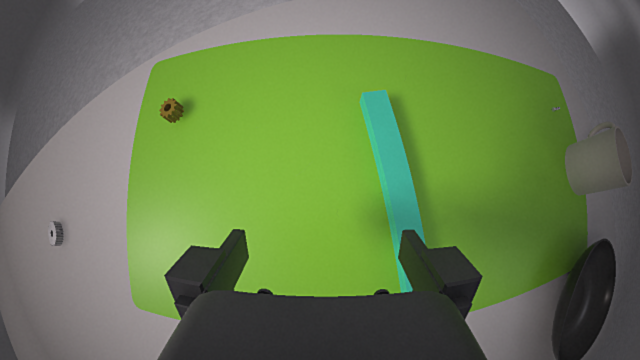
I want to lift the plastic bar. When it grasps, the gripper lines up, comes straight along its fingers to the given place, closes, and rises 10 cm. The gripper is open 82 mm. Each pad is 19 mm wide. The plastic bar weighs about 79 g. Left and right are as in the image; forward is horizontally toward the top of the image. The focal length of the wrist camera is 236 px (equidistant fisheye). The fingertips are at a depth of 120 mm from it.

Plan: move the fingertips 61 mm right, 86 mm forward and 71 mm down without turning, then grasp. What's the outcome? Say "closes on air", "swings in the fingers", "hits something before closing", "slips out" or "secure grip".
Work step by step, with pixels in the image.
Open fingertips: [345, 136] and [431, 138]
Their height above the table: 13 mm
Way in: clear.
The fingers overlap it by 11 mm from their tips.
Width at the pads: 26 mm
Once gripped, the pads press on it about 10° from head-on.
Weight: about 79 g
Center of mass: [399, 197]
The pads can hold that.
Answer: secure grip

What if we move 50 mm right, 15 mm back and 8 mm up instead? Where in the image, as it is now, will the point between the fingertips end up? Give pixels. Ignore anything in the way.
[419, 272]

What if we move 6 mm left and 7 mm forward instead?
[311, 233]

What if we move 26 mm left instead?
[274, 244]

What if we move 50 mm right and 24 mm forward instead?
[412, 199]

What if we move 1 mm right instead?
[326, 245]

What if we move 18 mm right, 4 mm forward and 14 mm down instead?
[353, 236]

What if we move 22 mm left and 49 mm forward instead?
[284, 154]
